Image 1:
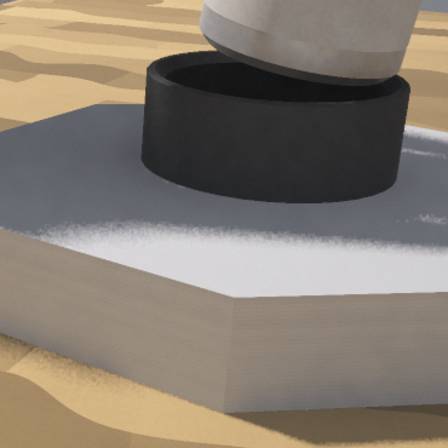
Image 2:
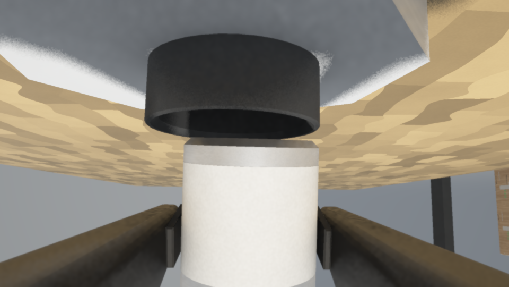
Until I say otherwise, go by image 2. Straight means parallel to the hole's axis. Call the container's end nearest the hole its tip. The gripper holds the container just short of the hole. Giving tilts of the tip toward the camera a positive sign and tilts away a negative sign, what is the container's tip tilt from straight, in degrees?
+8.8°

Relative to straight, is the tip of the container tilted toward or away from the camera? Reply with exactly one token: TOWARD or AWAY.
TOWARD

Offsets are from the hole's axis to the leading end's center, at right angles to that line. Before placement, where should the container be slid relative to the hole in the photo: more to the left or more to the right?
It should be slid more to the left.

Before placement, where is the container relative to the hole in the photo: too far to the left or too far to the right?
It's too far to the right.

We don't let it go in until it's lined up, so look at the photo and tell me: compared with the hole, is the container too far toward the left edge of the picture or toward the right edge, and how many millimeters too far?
Toward the right edge, 5.3 mm

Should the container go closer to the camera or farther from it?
Closer

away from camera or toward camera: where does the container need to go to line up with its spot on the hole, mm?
toward camera, 1.8 mm
